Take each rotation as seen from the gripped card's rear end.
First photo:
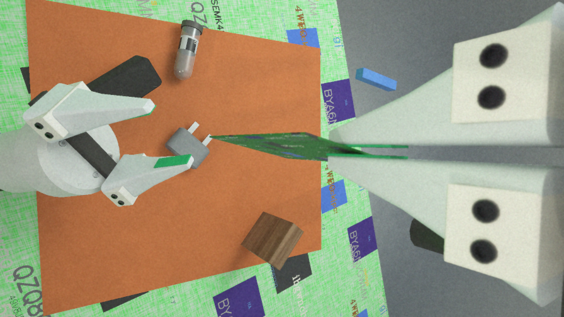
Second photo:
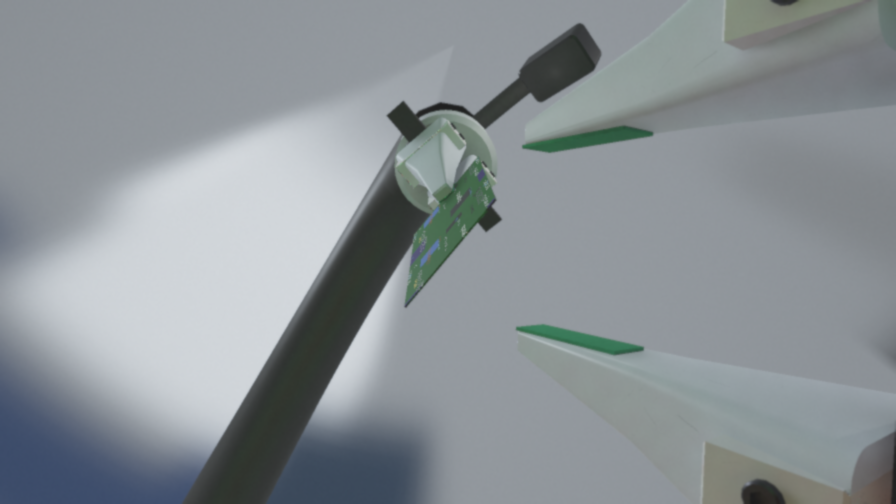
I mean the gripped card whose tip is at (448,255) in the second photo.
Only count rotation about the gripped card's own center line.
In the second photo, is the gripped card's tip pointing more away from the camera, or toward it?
Toward
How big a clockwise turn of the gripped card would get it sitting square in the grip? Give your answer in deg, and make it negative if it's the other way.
-12.0
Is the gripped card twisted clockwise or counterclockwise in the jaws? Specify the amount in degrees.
Clockwise, 12.0°
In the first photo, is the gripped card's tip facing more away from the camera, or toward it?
Away
